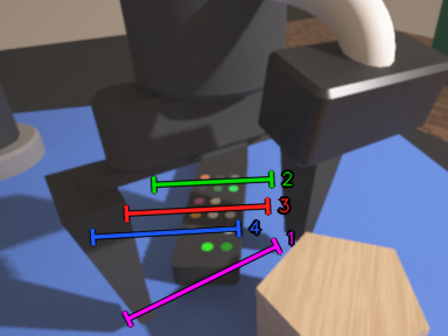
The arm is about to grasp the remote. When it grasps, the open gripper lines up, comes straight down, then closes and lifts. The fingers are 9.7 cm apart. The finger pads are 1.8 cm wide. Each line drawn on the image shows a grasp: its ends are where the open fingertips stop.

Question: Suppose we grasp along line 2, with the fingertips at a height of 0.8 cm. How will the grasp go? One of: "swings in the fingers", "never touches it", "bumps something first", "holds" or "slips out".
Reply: holds
